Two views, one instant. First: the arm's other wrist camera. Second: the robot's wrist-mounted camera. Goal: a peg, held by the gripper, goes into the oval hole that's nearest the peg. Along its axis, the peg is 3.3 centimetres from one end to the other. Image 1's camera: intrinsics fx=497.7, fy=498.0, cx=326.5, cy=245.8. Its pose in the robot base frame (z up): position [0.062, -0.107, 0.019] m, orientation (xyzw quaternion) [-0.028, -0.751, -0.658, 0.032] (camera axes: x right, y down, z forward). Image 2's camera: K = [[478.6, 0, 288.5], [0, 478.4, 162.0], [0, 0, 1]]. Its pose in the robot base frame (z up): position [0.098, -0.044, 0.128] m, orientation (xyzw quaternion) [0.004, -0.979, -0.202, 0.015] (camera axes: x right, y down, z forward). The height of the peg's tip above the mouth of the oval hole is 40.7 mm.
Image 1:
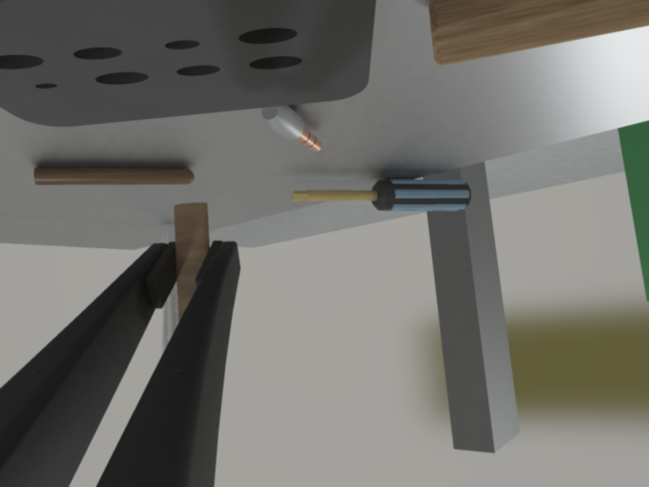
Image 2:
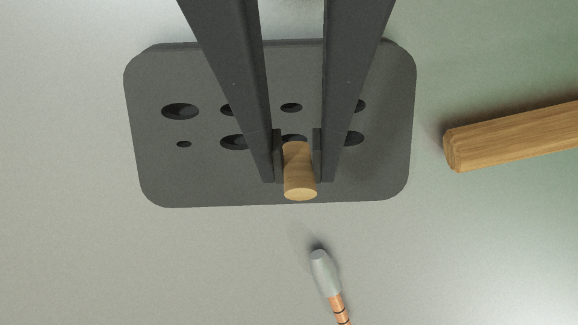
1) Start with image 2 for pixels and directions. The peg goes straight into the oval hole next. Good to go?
Yes. It's lined up and straight, so guide it straight in.
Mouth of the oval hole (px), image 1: [182, 44]
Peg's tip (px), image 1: [190, 204]
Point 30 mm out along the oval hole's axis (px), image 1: [188, 161]
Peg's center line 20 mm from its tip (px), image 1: [194, 288]
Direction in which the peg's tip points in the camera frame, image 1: [-0.08, -0.99, 0.13]
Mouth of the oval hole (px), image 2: [291, 107]
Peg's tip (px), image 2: [295, 145]
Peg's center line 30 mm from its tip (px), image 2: [300, 189]
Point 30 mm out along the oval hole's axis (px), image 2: [294, 134]
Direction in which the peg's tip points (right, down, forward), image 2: [-0.02, -0.40, 0.92]
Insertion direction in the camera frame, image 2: [-0.03, -0.40, 0.92]
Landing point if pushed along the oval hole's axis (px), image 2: [291, 107]
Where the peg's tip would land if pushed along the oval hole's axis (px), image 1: [182, 44]
